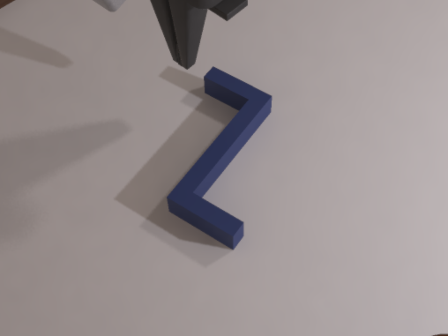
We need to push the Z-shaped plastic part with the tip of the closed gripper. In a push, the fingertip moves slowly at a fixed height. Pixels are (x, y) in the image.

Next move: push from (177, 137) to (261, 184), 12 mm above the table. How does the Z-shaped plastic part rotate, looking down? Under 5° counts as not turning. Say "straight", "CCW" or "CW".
CCW
